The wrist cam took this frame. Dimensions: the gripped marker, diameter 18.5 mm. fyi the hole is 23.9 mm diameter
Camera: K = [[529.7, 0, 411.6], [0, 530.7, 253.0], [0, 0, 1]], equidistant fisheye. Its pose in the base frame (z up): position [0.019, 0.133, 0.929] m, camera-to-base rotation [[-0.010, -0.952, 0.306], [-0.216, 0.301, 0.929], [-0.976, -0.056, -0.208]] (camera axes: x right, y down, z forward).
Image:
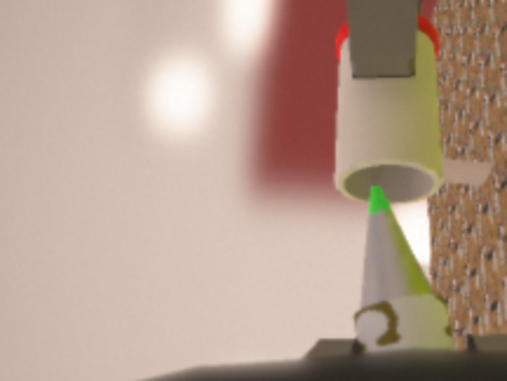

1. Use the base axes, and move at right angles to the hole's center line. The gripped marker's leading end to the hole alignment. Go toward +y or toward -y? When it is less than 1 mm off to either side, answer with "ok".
+y
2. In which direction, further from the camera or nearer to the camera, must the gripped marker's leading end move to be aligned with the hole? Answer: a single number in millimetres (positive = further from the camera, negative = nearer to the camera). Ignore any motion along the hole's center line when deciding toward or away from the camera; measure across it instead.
23.1
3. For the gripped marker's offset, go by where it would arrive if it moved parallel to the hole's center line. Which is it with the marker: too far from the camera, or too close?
Too close to the camera, 23.1 mm.
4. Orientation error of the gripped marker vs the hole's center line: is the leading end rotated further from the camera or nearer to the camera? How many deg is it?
1° further
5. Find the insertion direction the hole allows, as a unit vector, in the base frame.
[1.00, 0.00, 0.02]
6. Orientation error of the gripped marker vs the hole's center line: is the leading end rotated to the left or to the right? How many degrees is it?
10° left
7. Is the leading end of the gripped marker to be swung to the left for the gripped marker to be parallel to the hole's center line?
No
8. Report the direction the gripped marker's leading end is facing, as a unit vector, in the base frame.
[0.98, 0.05, 0.18]
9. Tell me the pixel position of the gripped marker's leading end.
(375, 187)
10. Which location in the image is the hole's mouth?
(388, 185)
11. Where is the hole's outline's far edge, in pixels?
(388, 203)
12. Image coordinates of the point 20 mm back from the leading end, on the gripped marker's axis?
(392, 275)
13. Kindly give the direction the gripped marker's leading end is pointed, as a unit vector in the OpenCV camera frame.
[-0.20, -0.93, 0.31]
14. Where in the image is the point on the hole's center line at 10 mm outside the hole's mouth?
(389, 220)
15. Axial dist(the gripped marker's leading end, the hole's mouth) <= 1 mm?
No
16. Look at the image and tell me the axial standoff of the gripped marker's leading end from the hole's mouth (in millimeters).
11.2
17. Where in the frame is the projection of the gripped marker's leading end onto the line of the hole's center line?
(389, 225)
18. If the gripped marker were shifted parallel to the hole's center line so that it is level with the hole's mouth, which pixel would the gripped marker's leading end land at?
(375, 142)
